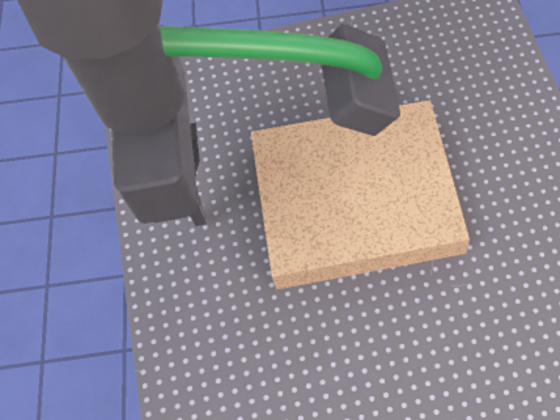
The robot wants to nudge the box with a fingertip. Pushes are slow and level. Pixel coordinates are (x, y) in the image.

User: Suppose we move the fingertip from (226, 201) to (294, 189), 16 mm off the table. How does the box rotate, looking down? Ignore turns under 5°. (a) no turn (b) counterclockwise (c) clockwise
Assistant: a
